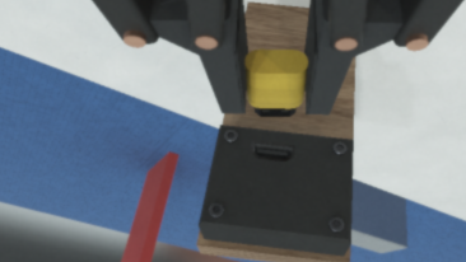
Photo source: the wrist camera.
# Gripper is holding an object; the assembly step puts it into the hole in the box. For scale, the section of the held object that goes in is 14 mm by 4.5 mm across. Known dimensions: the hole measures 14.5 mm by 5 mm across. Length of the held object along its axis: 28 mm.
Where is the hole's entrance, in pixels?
[272, 151]
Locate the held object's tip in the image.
[275, 111]
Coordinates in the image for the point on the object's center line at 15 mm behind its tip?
[275, 87]
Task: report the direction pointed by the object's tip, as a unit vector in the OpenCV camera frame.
[-0.03, 0.54, 0.84]
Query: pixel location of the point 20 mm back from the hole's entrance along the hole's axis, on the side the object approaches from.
[273, 125]
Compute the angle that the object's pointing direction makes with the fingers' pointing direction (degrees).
6°
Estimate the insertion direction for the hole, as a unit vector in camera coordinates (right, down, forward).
[-0.03, 0.54, 0.84]
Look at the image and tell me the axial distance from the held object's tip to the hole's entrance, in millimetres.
22.0 mm
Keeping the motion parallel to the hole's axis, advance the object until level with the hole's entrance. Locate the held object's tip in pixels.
[274, 140]
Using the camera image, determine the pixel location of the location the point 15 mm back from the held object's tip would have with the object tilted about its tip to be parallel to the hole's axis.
[275, 87]
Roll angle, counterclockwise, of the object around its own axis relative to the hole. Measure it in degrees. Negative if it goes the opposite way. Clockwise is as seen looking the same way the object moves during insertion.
6
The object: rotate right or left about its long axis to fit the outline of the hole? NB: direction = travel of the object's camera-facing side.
Left
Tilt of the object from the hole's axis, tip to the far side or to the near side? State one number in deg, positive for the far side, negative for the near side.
0
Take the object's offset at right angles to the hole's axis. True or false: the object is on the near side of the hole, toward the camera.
False
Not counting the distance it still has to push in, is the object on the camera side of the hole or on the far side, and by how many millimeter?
On the far side, 4.4 mm.
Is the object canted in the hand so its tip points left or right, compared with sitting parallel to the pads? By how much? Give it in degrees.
Left, 1°
